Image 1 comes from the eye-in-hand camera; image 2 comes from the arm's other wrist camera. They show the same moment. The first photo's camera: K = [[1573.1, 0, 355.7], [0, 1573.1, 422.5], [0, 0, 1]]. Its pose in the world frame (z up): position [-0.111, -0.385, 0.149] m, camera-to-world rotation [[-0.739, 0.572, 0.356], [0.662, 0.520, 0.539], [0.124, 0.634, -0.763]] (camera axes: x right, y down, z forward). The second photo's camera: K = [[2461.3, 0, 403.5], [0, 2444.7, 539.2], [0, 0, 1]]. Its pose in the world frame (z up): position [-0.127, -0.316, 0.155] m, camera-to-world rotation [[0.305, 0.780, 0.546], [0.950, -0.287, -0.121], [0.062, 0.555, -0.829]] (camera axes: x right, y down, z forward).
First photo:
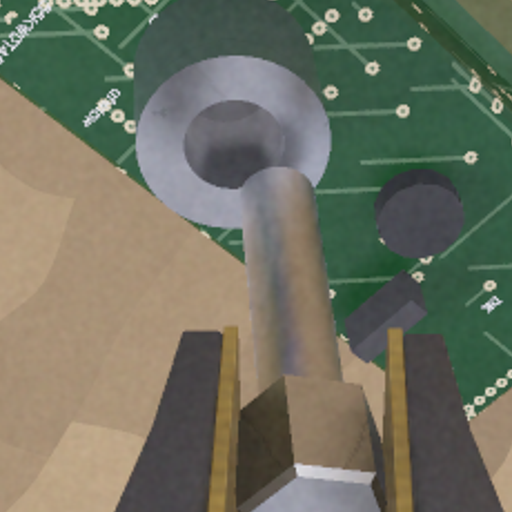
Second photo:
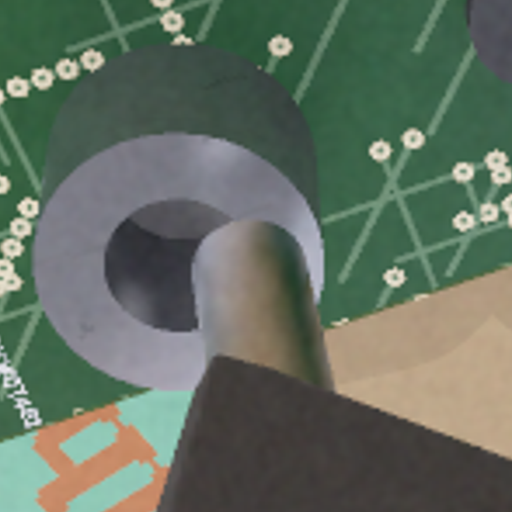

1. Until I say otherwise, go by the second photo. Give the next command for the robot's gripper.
Swing the held round peg's rear end 5° left and 3° toward the camera, pivoting on its leading end. Move the held round peg 0.35 cm left and 0.17 cm away from the camera. Then push it straight in.
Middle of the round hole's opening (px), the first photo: [234, 145]
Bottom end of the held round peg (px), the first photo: [277, 197]
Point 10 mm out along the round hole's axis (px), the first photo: [243, 215]
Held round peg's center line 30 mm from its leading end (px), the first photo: [313, 490]
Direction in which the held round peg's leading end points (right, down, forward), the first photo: [-0.11, -0.71, 0.70]
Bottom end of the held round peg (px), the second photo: [249, 270]
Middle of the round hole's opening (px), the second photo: [179, 266]
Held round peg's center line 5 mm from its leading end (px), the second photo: [259, 322]
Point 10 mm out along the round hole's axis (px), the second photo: [176, 363]
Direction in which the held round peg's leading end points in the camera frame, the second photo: [-0.15, -0.59, 0.79]
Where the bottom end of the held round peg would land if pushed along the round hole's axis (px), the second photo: [248, 237]
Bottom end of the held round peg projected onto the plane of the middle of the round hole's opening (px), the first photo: [273, 172]

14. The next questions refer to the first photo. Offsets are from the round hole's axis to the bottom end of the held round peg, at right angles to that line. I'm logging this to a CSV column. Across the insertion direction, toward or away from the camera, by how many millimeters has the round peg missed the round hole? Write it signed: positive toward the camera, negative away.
-2.9

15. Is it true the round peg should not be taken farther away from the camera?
Yes

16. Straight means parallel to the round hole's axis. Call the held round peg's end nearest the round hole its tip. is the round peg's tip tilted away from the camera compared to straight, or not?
no

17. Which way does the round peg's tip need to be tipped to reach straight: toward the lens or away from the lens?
Away from the lens, by 6°.
